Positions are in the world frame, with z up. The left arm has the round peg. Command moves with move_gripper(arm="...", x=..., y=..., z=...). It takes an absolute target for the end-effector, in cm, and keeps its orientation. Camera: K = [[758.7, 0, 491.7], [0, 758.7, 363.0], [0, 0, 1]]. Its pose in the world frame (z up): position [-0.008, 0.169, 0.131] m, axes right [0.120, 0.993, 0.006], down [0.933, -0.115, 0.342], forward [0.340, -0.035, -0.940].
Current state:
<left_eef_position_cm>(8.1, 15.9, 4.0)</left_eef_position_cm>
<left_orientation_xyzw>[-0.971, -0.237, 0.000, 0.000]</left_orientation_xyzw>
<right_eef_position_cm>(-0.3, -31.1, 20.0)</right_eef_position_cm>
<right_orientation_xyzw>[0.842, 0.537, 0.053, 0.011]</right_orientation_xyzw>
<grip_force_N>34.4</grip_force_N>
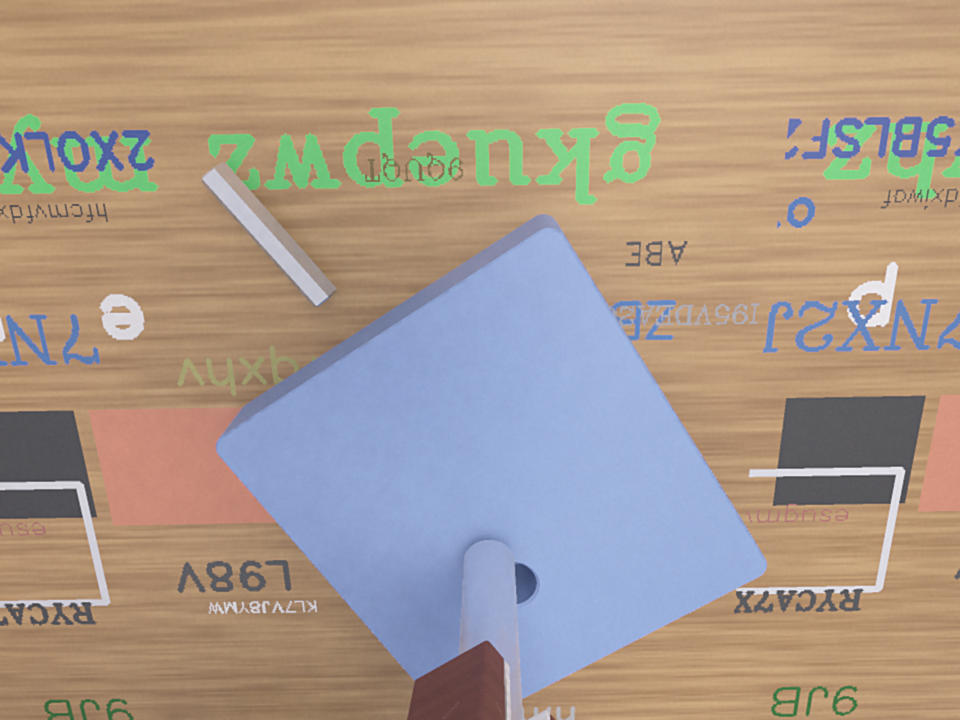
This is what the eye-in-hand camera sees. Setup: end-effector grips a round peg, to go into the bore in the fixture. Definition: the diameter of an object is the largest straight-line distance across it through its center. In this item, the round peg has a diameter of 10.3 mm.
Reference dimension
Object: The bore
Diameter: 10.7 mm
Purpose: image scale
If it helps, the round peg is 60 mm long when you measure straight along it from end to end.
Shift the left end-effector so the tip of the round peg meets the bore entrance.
move_gripper(arm="left", x=8.9, y=16.3, z=3.9)
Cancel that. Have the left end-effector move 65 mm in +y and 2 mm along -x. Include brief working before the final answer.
Now at (8.1, 15.9, 4.0)
Move by (-0.2, 6.5, 0.0)
x: 8.1 - 0.2 = 7.9
y: 15.9 + 6.5 = 22.4
z: 4.0 + 0.0 = 4.0
=> move_gripper(arm="left", x=7.9, y=22.4, z=4.0)
